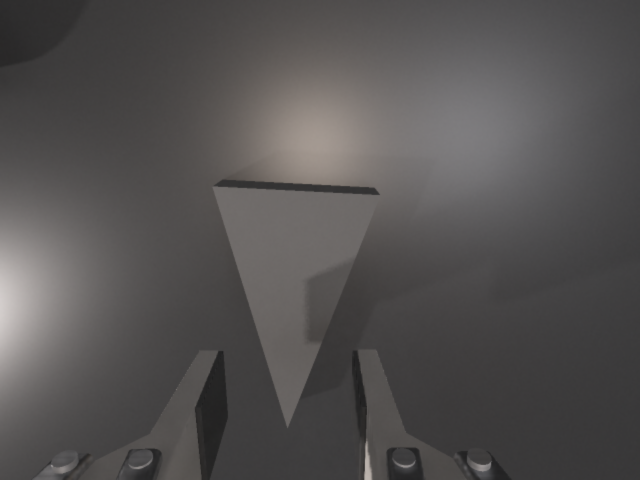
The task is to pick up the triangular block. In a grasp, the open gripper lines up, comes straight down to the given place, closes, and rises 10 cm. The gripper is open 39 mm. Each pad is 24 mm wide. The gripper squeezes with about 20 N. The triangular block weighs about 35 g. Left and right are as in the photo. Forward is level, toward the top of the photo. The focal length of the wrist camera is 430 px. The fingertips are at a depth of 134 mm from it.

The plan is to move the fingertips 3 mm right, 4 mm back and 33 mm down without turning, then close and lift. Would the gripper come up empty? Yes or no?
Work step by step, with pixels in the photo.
Open fingertips: [253, 341] and [353, 341]
Their height above the table: 5 mm
Way in: clear.
The fingers overlap it by 10 mm from their tips.
Width at the pads: 25 mm
Once gripped, the pads press on it about 15° from head-on.
Weight: about 35 g
Center of mass: [294, 271], 29 mm horizontally from the middle of where it's gripped
The pads can hold that.
Answer: No
